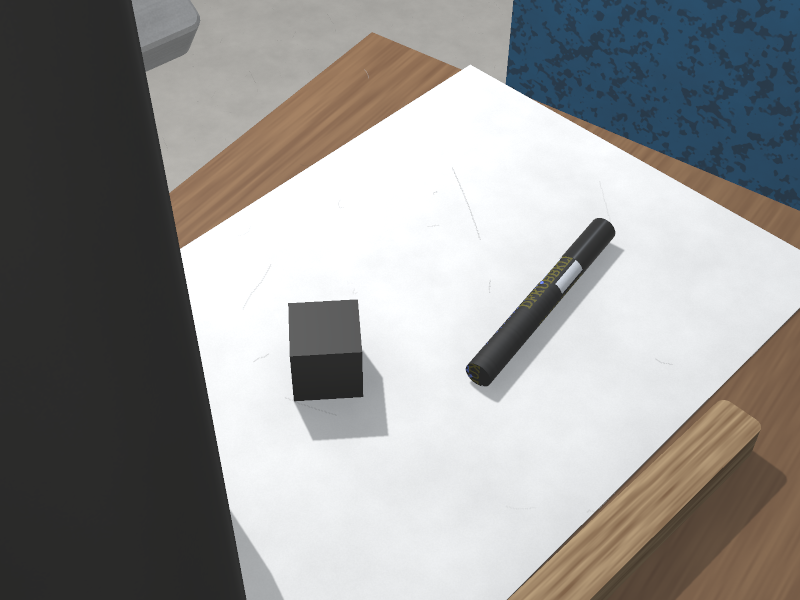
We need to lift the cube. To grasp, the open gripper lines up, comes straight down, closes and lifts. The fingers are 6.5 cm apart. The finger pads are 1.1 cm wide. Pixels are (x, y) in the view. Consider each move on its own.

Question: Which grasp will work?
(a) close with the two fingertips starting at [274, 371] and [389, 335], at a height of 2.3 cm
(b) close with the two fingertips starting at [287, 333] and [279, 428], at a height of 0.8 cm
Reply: (a)

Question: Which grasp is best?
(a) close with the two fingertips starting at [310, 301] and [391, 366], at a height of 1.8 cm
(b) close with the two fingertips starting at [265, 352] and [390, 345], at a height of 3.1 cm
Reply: (b)

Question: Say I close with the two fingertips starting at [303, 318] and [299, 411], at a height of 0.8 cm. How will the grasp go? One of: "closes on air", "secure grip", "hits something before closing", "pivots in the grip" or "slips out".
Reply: secure grip

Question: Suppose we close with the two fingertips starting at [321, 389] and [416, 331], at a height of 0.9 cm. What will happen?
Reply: A finger hits the cube on the way in.

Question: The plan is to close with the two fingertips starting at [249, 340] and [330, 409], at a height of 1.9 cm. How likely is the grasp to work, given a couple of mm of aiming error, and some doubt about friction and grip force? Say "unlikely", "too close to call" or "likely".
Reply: unlikely

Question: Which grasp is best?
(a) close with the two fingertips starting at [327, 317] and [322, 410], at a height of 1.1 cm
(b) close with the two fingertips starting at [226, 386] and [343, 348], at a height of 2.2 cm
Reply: (a)

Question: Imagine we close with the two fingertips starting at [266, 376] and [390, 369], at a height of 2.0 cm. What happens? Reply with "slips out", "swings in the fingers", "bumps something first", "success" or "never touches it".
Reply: success

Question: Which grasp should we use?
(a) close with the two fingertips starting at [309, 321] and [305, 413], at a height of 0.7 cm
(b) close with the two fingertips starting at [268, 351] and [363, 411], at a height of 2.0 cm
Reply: (a)
